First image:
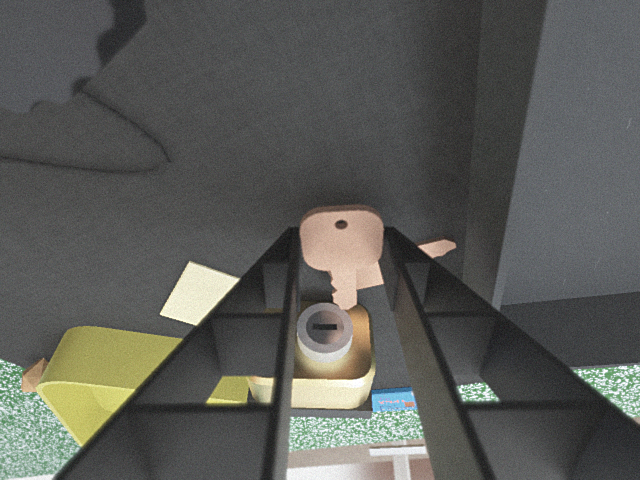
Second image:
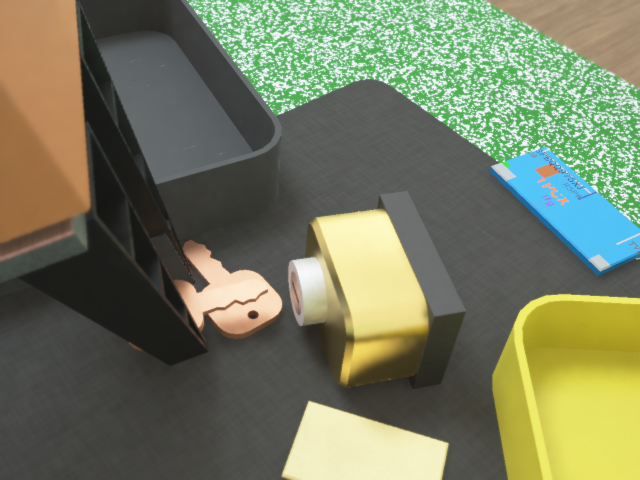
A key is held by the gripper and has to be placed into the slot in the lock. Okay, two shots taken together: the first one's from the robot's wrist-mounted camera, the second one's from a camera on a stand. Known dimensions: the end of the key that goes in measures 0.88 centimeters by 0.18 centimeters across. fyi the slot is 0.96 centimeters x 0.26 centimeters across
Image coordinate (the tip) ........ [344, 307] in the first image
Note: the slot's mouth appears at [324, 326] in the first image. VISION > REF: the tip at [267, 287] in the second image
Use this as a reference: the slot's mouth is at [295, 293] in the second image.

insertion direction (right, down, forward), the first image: [0.00, 0.68, 0.74]
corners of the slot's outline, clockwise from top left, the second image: [292, 279], [299, 301], [299, 306], [292, 284]
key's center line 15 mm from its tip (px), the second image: [223, 298]
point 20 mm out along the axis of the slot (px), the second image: [236, 302]
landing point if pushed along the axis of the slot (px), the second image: [290, 284]
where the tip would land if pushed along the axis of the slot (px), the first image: [343, 318]
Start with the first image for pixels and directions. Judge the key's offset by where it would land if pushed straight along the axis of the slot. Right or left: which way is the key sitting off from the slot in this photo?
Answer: right
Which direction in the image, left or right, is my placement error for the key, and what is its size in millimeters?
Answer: Right, 7.0 mm
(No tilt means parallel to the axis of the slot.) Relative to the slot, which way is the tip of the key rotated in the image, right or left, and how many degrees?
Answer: Right, 4 degrees
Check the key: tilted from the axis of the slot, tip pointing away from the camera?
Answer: no
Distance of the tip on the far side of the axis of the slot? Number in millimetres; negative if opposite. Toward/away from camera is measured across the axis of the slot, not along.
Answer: +4.2
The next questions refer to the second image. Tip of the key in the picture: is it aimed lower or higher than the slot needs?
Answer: higher
